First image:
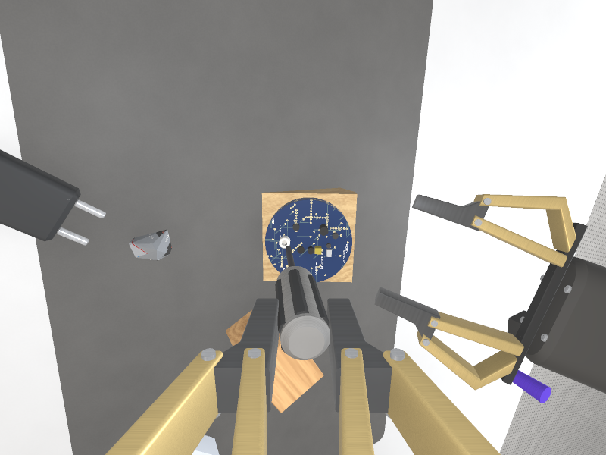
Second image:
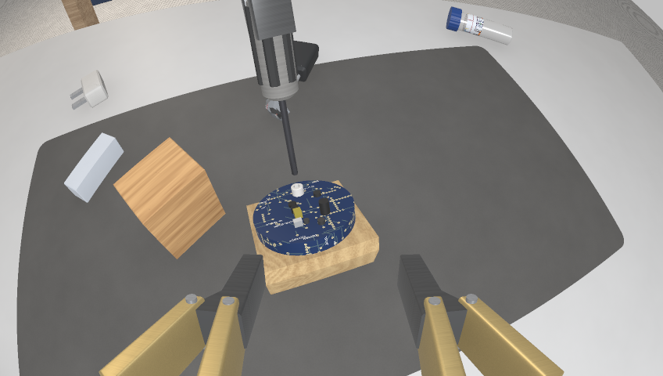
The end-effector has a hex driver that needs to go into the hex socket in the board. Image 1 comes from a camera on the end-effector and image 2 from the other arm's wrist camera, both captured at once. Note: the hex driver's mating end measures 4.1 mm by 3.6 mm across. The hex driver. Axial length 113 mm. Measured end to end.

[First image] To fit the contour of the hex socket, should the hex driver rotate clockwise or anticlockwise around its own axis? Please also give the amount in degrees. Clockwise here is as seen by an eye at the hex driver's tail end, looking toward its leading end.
Unclear from this view: somewhere between 34 degrees clockwise and 7 degrees anticlockwise. I'd look again from closer, or from another side.

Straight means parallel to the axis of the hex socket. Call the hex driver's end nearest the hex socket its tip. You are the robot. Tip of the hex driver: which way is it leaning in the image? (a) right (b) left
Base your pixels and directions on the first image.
b

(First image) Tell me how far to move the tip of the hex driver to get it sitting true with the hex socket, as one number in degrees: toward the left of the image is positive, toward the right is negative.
-7°
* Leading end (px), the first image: (288, 248)
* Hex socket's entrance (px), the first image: (284, 243)
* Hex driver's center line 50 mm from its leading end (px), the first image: (293, 277)
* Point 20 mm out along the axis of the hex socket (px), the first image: (282, 252)
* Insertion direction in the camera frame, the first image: [0.01, -0.26, 0.96]
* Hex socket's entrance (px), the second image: (296, 186)
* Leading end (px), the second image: (295, 173)
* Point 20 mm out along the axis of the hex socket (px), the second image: (291, 159)
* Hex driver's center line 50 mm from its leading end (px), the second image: (282, 103)
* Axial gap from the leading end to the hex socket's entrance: 11.3 mm
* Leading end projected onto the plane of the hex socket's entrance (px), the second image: (297, 188)
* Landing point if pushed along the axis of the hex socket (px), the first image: (288, 243)
